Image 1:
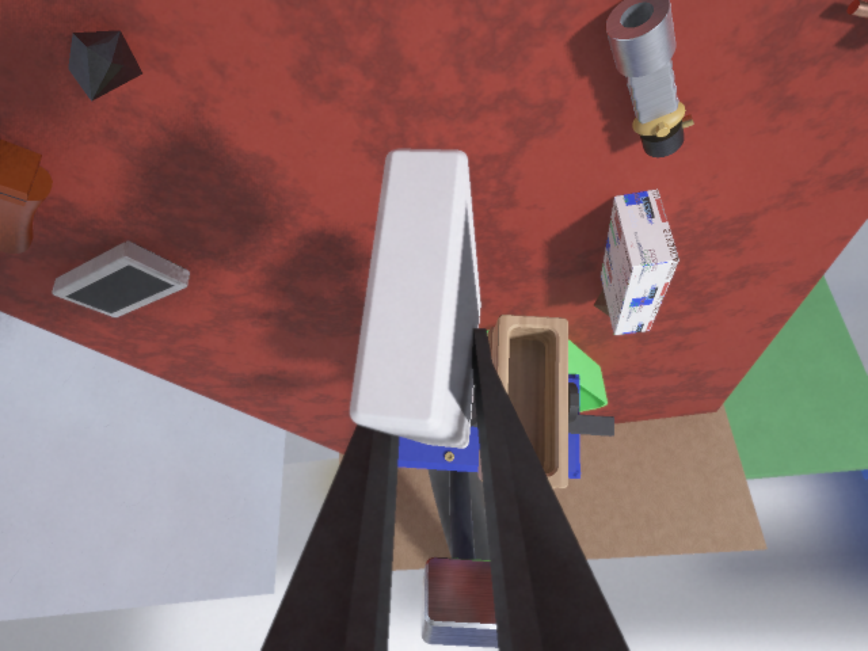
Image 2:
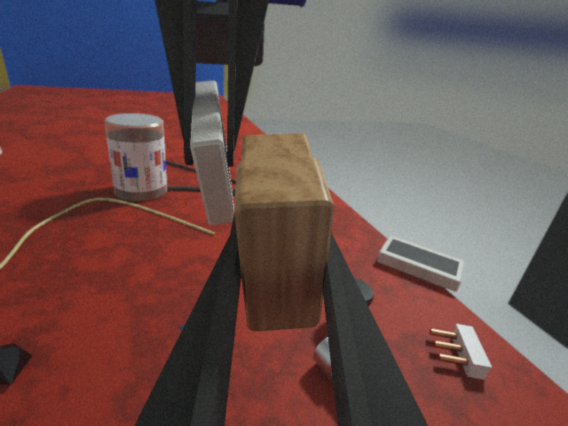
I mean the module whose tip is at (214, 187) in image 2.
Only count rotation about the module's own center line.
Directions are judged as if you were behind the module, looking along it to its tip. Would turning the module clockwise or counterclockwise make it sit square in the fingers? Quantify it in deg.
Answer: 7° counterclockwise

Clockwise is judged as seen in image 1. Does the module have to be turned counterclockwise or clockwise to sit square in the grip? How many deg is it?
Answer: 7° counterclockwise

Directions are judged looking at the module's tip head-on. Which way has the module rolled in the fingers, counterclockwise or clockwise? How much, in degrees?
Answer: 7° counterclockwise

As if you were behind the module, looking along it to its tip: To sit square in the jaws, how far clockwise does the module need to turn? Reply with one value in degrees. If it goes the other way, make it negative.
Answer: -7
